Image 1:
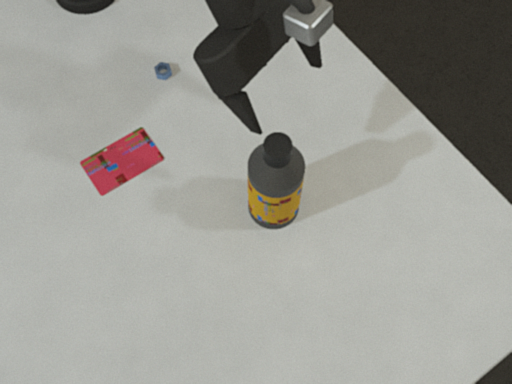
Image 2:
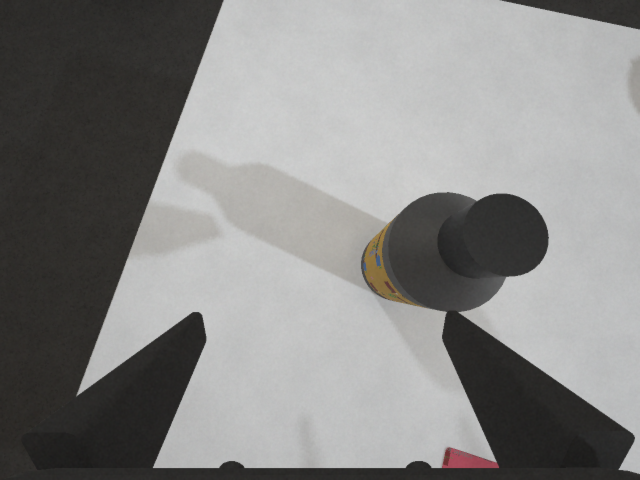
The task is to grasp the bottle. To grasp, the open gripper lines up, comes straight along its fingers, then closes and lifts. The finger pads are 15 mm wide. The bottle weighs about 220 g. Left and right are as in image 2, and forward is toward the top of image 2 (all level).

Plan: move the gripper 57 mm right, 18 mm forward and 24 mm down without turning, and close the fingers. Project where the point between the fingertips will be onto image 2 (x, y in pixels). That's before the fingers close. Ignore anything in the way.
[438, 282]

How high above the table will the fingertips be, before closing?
94 mm

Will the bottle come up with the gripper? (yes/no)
yes

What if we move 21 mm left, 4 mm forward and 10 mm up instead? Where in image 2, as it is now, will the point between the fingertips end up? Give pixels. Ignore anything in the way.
[268, 319]

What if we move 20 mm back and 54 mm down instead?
[323, 348]

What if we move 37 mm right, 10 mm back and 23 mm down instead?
[400, 340]

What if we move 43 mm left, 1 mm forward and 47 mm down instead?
[247, 311]

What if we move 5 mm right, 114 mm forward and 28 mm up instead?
[337, 17]

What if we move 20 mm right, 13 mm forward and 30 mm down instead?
[361, 291]
